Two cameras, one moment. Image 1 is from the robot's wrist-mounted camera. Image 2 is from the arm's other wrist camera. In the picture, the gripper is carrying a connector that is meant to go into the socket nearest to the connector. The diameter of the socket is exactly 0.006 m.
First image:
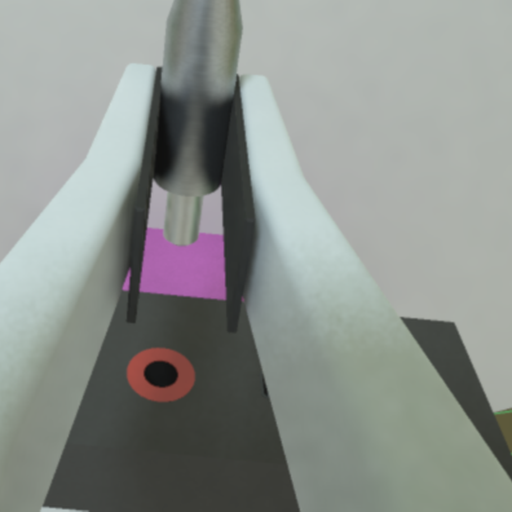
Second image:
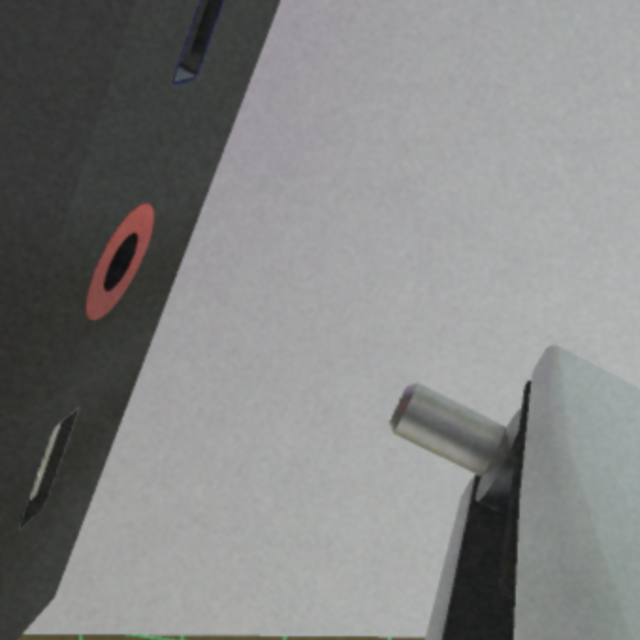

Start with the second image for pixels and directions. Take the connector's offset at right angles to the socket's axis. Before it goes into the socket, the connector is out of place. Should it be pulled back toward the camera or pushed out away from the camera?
Pulled back

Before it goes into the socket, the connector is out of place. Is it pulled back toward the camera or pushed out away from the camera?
Pushed out
